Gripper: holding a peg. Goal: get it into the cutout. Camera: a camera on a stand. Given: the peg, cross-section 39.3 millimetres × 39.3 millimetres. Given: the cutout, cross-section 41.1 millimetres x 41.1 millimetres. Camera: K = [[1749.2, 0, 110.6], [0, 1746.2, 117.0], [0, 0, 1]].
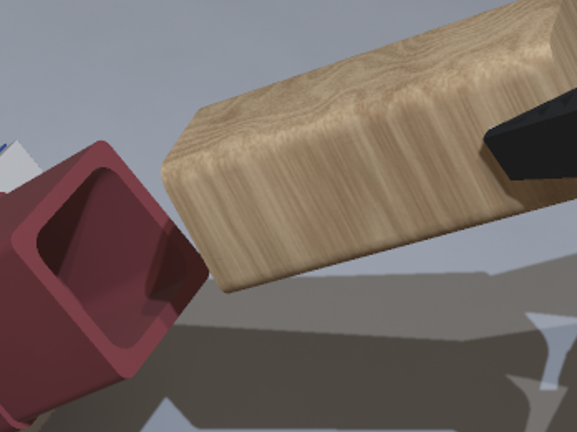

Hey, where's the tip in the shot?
(215, 199)

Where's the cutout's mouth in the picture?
(114, 256)

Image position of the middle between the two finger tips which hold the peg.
(535, 100)

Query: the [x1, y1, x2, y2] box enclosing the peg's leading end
[155, 100, 269, 302]

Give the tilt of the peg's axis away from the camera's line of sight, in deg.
62°

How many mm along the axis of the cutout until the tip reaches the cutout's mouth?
42.5 mm

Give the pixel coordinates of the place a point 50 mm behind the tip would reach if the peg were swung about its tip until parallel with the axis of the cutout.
(351, 130)

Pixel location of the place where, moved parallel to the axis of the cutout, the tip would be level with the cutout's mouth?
(115, 249)

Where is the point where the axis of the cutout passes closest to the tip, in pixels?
(214, 206)

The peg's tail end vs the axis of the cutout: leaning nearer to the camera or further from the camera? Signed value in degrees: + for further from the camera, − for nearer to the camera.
15

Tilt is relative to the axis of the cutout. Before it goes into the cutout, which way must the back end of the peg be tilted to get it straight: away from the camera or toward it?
The back end must be tilted 15° toward the camera.

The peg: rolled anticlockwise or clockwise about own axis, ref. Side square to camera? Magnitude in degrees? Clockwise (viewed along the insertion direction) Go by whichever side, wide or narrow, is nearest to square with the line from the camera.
anticlockwise, 23°

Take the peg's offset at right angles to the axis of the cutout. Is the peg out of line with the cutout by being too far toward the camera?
No

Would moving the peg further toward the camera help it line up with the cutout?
Yes

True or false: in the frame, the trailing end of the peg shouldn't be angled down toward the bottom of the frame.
True

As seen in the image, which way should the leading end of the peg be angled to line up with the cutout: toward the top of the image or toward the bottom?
bottom
